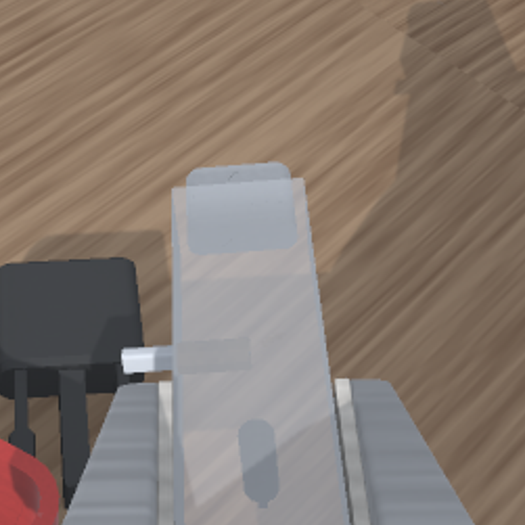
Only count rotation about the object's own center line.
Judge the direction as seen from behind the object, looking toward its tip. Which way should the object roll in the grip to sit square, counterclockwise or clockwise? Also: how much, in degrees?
clockwise, 5 degrees
